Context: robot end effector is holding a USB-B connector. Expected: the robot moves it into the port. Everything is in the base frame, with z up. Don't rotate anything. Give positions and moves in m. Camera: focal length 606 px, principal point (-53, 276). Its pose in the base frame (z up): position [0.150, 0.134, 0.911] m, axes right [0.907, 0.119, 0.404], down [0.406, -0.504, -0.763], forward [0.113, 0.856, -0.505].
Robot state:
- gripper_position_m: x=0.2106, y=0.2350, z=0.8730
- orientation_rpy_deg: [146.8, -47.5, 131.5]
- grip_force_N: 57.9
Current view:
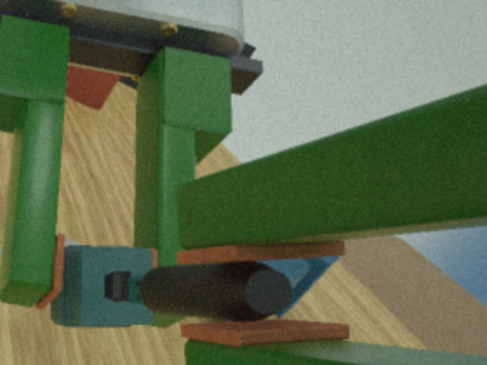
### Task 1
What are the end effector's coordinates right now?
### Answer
x=0.2106, y=0.2350, z=0.8730

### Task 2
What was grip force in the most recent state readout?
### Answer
57.9 N

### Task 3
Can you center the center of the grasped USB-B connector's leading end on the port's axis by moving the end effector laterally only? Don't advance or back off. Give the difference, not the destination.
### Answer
x=-0.0012, y=0.0001, z=0.0002
